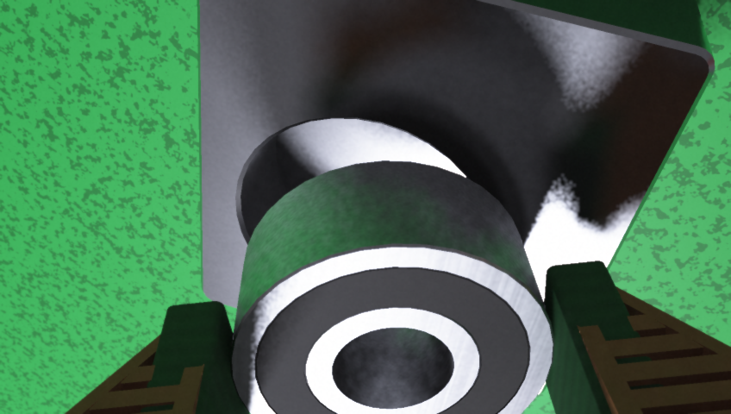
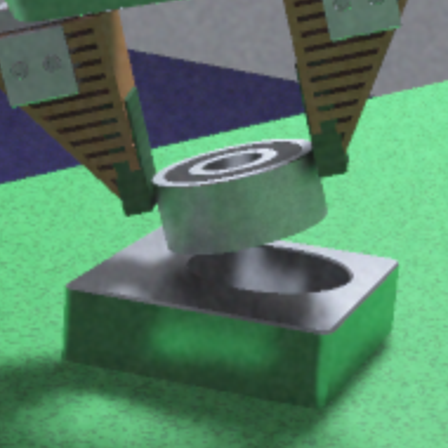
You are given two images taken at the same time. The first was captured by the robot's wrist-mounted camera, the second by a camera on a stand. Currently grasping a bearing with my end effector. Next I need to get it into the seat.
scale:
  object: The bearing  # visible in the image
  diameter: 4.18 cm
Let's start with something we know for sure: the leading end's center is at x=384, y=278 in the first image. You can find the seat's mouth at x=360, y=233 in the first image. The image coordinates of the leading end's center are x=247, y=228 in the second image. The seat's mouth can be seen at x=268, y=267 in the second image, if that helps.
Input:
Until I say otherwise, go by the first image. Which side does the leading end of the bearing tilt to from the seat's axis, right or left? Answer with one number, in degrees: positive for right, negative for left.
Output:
-15.9
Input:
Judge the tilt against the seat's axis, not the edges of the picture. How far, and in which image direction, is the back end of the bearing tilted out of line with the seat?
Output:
15.9° to the right
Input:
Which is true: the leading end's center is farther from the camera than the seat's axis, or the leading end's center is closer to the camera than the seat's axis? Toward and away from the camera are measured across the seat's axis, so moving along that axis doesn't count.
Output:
closer
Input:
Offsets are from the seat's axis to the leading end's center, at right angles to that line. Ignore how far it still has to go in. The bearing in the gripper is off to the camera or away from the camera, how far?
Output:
To the camera, 2.2 mm.
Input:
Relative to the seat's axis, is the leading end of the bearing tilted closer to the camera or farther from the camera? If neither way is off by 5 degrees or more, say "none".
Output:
farther
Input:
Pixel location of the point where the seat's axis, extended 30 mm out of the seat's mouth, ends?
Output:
x=301, y=378
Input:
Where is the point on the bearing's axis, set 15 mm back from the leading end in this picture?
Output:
x=391, y=355
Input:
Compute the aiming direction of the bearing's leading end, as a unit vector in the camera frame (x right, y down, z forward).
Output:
[-0.04, -0.59, 0.80]
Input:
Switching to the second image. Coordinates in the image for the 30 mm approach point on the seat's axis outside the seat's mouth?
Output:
x=279, y=152
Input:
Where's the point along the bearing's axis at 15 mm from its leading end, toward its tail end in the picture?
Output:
x=234, y=171
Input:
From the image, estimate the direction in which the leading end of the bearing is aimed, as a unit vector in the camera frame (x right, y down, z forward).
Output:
[0.21, 0.94, 0.27]
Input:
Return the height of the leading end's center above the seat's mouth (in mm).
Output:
9.8 mm
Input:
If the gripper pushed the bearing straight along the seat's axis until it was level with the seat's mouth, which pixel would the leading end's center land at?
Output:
x=244, y=265
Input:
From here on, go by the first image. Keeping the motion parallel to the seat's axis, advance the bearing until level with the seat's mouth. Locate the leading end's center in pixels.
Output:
x=398, y=236
